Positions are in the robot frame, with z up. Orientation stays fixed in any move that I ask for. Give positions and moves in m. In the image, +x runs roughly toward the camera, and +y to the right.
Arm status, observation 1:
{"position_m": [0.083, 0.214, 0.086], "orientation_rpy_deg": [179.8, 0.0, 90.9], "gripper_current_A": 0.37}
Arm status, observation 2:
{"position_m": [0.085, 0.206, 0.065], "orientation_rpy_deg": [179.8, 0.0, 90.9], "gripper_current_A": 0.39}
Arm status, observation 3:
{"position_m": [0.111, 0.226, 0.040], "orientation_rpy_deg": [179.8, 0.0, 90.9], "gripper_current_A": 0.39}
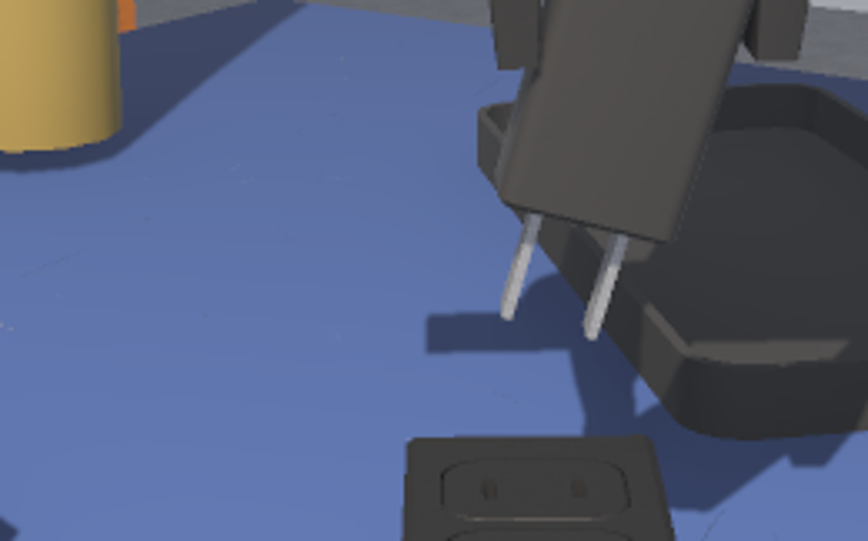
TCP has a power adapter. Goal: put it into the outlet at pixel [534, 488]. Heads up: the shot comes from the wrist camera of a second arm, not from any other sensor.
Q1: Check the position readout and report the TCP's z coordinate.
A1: 0.040
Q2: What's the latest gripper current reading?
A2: 0.39 A
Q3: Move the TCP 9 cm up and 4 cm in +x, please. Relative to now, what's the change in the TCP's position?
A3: [0.040, 0.000, 0.090]
